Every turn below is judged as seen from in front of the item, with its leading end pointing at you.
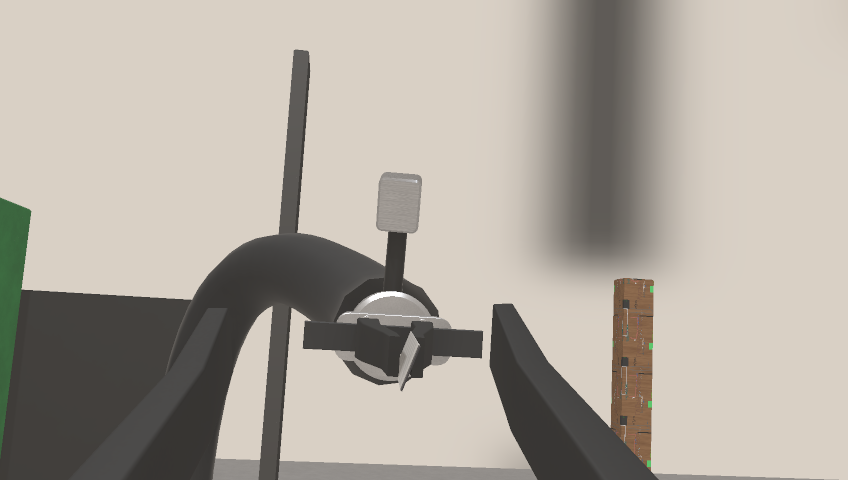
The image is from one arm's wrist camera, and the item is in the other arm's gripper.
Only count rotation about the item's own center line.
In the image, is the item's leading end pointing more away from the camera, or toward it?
toward

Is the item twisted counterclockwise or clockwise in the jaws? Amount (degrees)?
clockwise, 19 degrees
